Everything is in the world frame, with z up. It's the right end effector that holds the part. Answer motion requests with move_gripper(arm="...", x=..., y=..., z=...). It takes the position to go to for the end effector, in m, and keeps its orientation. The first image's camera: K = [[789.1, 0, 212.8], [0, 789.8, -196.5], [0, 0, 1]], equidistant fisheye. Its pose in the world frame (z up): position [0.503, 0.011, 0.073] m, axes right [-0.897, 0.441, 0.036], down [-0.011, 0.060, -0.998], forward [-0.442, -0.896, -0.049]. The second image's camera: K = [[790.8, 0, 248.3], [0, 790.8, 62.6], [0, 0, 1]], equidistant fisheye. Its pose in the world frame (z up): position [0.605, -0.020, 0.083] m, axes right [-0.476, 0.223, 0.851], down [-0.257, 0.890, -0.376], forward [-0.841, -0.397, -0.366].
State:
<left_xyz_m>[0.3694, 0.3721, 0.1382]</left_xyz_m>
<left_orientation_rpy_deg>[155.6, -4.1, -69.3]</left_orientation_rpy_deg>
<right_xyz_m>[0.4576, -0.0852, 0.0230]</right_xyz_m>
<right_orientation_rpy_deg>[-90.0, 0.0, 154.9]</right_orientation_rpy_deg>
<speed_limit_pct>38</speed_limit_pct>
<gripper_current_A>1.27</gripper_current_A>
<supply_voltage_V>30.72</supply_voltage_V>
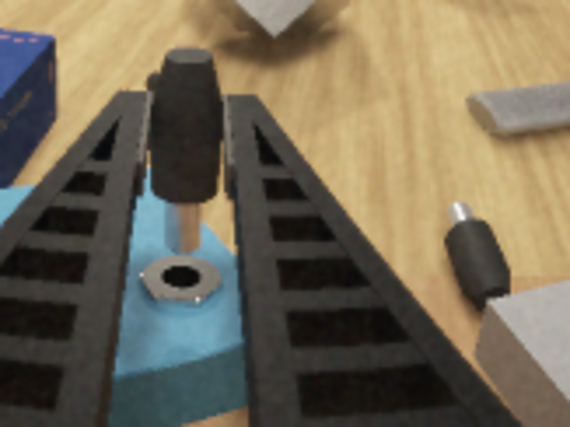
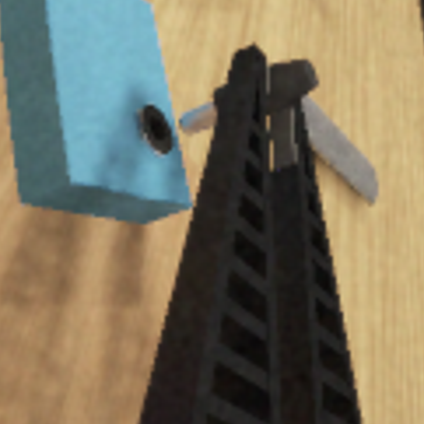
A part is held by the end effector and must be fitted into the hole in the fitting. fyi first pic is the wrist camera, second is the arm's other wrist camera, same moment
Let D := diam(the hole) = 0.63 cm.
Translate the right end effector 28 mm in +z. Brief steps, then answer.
Now at [0.4576, -0.0852, 0.0230]
Move by [0.0000, 0.0000, 0.0280]
x: 0.4576 + 0.0000 = 0.4576
y: -0.0852 + 0.0000 = -0.0852
z: 0.0230 + 0.0280 = 0.0510
Answer: move_gripper(arm="right", x=0.4576, y=-0.0852, z=0.0510)

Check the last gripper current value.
1.27 A
